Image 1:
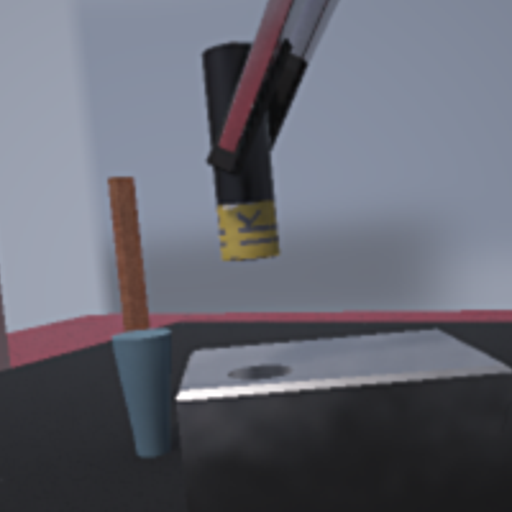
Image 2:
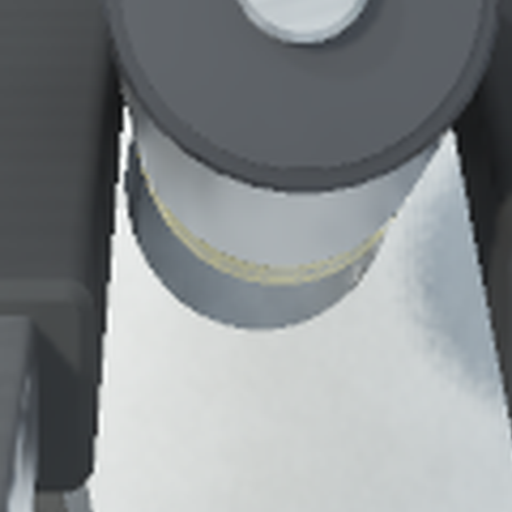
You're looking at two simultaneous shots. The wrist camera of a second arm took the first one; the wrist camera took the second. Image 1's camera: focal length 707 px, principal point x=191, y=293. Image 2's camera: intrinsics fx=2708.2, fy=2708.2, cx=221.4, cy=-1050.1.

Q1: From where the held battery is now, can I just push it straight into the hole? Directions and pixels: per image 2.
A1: Yes. It's lined up and straight, so slide it straight in.
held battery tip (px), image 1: x=251, y=258
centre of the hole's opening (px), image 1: x=260, y=372
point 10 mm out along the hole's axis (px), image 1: x=256, y=332
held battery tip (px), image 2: x=278, y=130
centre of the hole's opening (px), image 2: x=259, y=179
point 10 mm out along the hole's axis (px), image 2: x=261, y=163
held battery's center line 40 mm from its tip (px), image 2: x=295, y=13
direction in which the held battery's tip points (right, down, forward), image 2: [0.00, 0.49, 0.87]
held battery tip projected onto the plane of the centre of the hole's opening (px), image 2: x=269, y=181
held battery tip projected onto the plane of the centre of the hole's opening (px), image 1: x=261, y=371
